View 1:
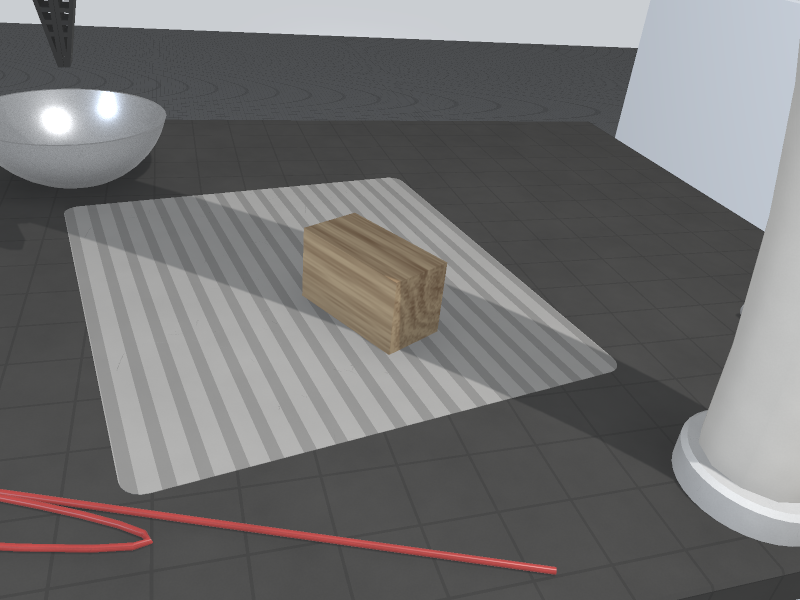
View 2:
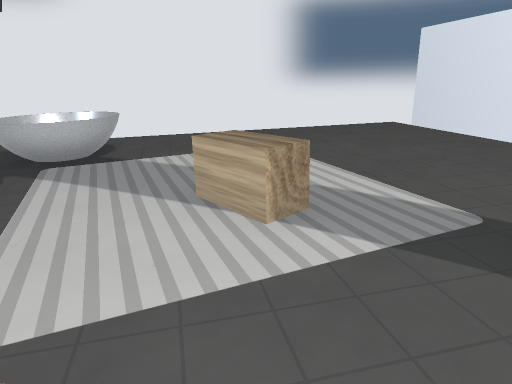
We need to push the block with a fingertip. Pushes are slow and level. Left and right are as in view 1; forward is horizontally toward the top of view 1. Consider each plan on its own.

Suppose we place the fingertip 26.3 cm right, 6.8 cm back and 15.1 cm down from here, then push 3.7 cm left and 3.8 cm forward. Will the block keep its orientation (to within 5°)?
Yes

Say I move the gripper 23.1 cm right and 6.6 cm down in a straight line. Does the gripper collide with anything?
No

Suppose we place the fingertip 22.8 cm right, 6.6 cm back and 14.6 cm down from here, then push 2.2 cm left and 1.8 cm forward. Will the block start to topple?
No.
